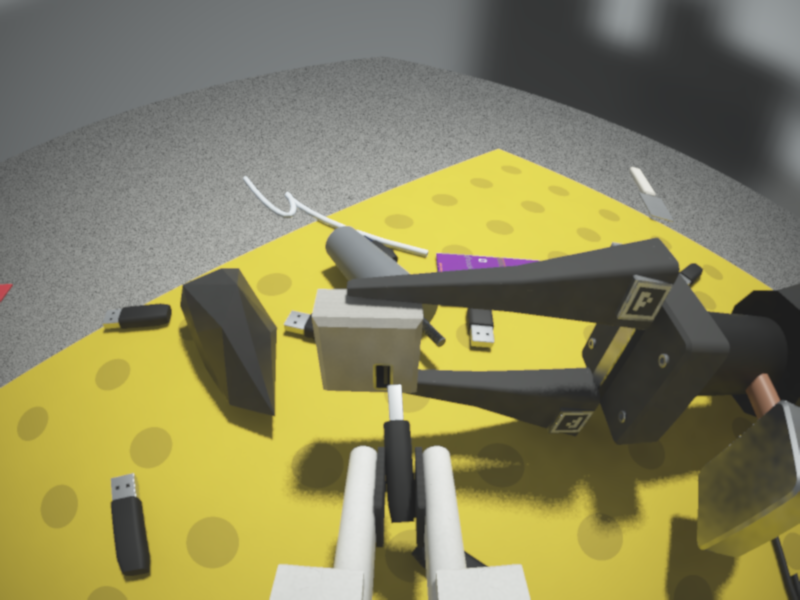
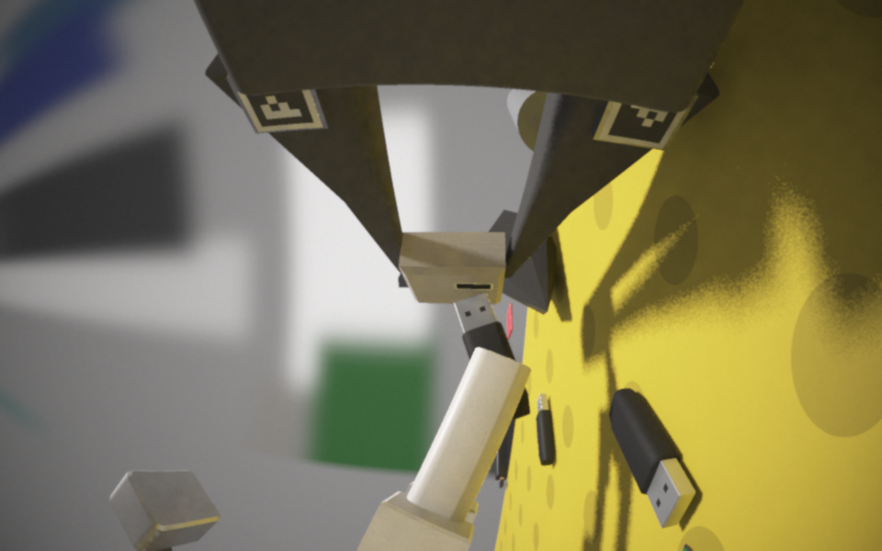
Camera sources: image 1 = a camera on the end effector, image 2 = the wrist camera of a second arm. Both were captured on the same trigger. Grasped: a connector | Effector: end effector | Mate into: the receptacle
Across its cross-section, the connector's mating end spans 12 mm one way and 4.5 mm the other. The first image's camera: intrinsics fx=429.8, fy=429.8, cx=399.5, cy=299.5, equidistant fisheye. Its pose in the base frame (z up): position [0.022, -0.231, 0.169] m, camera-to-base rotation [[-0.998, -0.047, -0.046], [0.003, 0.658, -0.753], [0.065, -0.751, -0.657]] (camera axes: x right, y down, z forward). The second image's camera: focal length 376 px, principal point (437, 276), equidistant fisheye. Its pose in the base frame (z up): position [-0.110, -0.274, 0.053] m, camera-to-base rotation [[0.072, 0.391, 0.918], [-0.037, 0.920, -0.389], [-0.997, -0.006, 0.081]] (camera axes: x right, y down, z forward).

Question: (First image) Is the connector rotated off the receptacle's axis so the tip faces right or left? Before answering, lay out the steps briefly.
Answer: Tip at (394, 390)
30 mm back along its center line: (399, 478)
If it were straight, that would be at (394, 468)
The difference has a component of 6.6 px right
At about 3.28 px/mm, that's 6.6 / 3.28 = 2.0 mm
Its rear end leans asin(2.0 / 30) = 4° that way, so its tip points left
Answer: left
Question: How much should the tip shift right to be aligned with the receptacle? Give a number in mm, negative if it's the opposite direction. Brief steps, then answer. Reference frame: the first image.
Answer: Tip at (394, 390), receptacle at (383, 377)
Gap along the axis ≈ 6.6 mm
Pushed straight in, it lands at (394, 375)
Its miss has a component of 11.3 px right
Scale that way ≈ 2.87 px/mm
Offset = 11.3 / 2.87 = 3.9 mm
Answer: -3.9
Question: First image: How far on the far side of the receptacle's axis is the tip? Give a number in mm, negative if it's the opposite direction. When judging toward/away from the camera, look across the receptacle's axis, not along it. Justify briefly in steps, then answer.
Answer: The first image: tip at (394, 390), receptacle at (383, 377)
The second image: tip at (470, 299), receptacle at (473, 286)
Let g be the gap along the axis, d the offset away from the first image's camera, and s the offset to the right in the first image
s ≈ 3.9 mm
In the first image it looks 4.4 mm out along the axis: 0.77 g + 0.64 d - 0.01 s = 4.4
In the second image it looks -1.0 mm across the axis (right is positive): 1.0 d - 0.03 s = -1.0
Solving: g = 6.5 mm, d = -0.9 mm
Answer: -0.9
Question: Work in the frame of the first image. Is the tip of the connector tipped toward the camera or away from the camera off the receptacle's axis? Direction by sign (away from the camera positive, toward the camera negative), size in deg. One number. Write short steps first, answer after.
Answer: If it were straight, the connector would be seen about 52° from end-on
It's seen about 72° from end-on
Its rear end leans 72 - 52 = 20° away from the camera, so its tip points toward the camera
Answer: -20
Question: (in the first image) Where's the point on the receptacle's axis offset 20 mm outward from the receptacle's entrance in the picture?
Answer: (381, 424)
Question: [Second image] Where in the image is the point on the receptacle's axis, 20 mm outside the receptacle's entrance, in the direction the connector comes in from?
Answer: (472, 339)
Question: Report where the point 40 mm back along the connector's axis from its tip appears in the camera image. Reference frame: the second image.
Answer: (509, 407)
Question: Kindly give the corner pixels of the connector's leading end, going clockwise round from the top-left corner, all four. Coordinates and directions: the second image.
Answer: (453, 302), (486, 291), (486, 296), (455, 307)
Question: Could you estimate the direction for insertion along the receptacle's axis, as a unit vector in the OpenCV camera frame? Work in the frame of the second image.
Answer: [0.06, -0.92, 0.39]
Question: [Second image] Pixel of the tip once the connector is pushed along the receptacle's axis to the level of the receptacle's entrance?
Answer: (471, 282)
